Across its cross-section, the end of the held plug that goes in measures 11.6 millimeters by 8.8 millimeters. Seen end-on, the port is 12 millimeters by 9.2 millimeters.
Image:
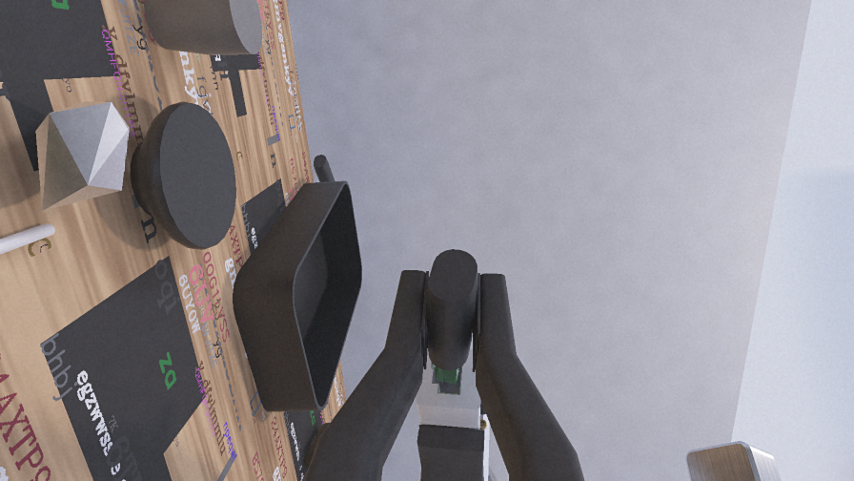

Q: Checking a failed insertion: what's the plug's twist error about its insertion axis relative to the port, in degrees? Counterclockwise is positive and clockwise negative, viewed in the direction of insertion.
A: -8°
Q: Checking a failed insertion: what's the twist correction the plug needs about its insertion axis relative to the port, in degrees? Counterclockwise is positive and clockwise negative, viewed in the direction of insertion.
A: 8°
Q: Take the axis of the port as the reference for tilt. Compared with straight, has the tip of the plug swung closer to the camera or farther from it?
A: farther
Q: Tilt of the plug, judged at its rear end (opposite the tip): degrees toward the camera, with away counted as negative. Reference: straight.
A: 3°
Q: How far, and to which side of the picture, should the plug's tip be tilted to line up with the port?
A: 3° to the right
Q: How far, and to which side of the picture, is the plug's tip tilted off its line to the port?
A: 3° to the left
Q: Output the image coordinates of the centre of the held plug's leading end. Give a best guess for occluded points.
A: (449, 365)
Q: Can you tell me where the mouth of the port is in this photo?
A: (450, 376)
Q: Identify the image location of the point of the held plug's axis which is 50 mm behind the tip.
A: (452, 279)
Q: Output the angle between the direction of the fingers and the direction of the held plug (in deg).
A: 90 degrees
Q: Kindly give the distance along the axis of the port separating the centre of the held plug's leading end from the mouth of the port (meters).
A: 0.0073 m
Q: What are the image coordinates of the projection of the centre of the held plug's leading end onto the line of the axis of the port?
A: (449, 366)
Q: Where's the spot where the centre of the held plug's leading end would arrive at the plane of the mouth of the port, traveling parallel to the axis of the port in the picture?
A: (450, 375)
